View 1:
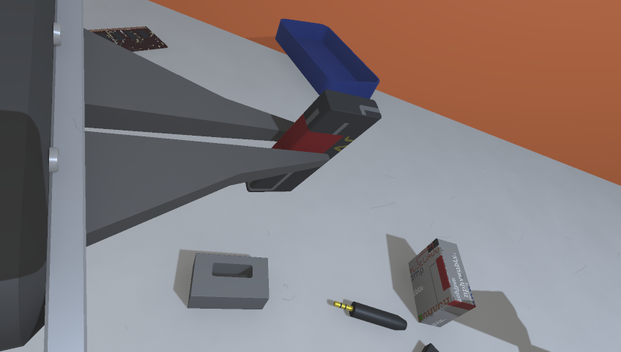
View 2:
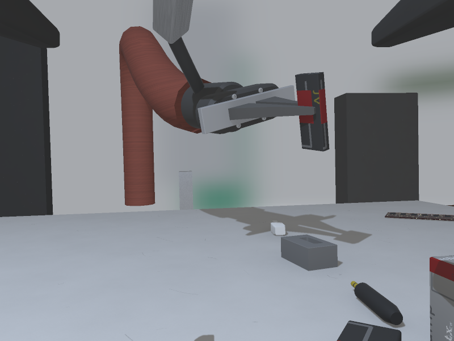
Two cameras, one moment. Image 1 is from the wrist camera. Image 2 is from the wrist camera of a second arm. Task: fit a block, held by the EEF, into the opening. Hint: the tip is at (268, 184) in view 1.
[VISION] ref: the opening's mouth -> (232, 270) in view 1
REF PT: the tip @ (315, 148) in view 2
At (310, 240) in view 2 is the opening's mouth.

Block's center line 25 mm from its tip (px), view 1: (296, 158)
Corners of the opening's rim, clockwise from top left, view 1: (212, 262), (252, 265), (252, 278), (211, 276)
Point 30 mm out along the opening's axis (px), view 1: (243, 245)
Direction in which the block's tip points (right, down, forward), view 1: [-0.55, 0.44, 0.71]
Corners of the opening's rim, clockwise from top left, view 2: (298, 238), (307, 237), (323, 242), (314, 243)
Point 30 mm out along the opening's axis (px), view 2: (310, 205)
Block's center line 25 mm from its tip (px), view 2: (312, 119)
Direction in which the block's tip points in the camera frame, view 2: [0.15, 0.94, 0.29]
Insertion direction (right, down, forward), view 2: [0.02, 1.00, 0.03]
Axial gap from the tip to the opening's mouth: 77.8 mm
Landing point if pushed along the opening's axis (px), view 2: (316, 240)
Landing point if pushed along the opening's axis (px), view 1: (236, 263)

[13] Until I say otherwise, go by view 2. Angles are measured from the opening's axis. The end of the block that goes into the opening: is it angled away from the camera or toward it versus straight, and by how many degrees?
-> Away from the camera, 17°

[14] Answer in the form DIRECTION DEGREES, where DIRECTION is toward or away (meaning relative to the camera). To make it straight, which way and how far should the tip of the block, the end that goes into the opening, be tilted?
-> toward 17

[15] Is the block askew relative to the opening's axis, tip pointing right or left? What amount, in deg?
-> 4 deg right

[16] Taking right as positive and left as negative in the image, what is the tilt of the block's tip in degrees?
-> 4°

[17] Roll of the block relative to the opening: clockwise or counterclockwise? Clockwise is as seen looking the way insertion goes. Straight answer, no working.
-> Counterclockwise

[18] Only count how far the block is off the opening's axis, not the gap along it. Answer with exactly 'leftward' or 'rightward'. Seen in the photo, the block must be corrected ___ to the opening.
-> leftward

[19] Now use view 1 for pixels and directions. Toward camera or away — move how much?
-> 5.0 mm toward the camera.

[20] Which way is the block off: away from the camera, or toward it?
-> away
